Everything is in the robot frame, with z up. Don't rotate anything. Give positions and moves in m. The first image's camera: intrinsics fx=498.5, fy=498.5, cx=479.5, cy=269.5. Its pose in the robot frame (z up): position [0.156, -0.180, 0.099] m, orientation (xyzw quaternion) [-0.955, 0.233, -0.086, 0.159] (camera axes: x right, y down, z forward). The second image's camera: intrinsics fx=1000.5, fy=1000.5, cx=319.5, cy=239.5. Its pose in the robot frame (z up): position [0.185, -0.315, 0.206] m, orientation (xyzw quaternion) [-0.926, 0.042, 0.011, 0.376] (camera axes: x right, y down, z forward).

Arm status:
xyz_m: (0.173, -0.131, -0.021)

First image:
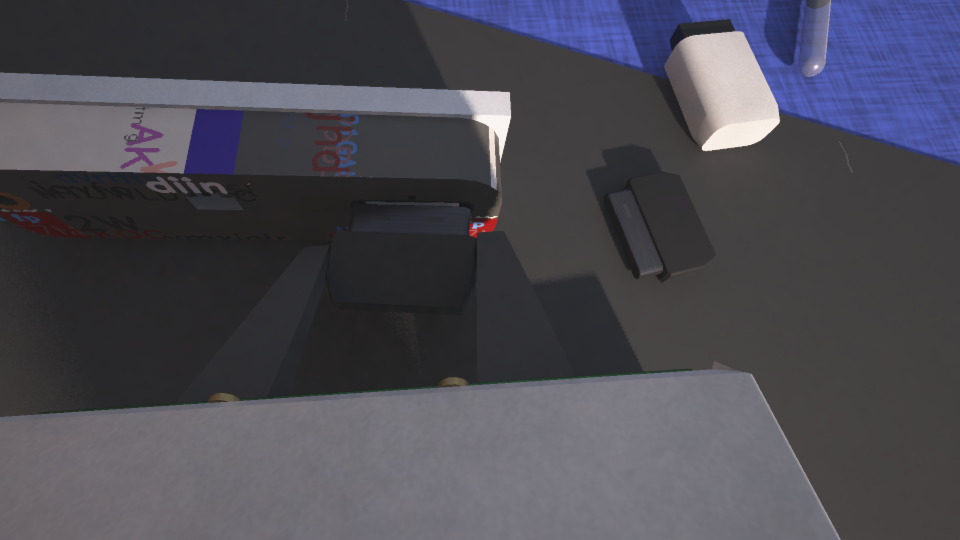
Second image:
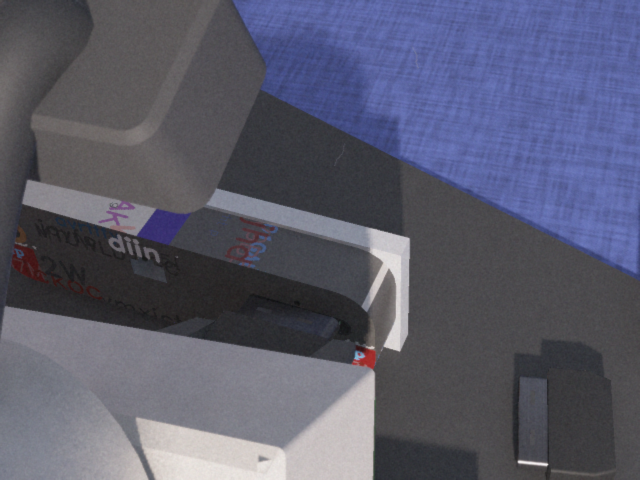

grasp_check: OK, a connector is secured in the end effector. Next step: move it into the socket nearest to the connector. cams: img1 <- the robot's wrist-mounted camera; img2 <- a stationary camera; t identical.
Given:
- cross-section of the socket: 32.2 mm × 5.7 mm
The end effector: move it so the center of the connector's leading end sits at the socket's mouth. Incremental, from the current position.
(0.002, 0.003, -0.005)
